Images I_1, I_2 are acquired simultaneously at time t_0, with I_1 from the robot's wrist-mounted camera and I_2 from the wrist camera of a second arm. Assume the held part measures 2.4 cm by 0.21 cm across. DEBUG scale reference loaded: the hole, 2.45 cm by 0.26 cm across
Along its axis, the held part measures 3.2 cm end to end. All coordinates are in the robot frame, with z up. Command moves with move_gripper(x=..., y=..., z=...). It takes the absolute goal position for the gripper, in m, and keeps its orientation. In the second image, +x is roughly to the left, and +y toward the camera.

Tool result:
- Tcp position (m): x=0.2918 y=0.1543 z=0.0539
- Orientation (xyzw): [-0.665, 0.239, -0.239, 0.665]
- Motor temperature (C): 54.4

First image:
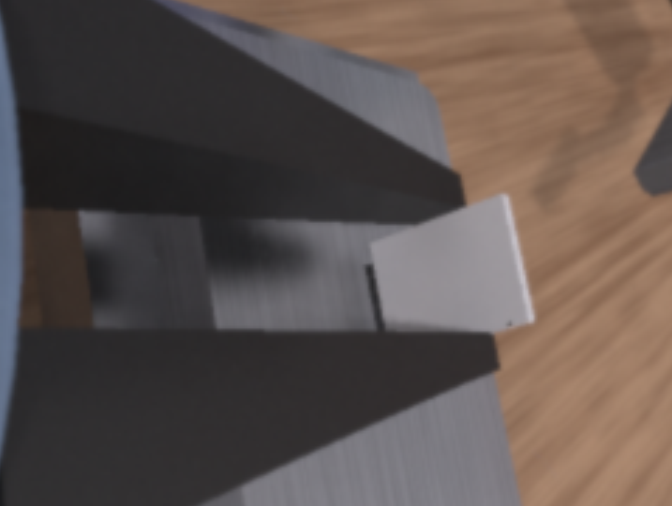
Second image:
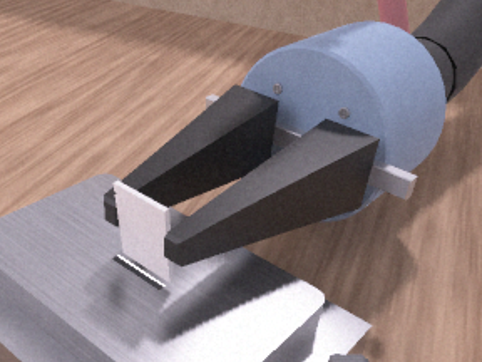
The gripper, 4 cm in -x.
move_gripper(x=0.2518, y=0.1543, z=0.0539)
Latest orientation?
[-0.665, 0.239, -0.239, 0.665]
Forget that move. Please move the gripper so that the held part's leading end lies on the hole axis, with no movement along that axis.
move_gripper(x=0.2956, y=0.1536, z=0.0539)
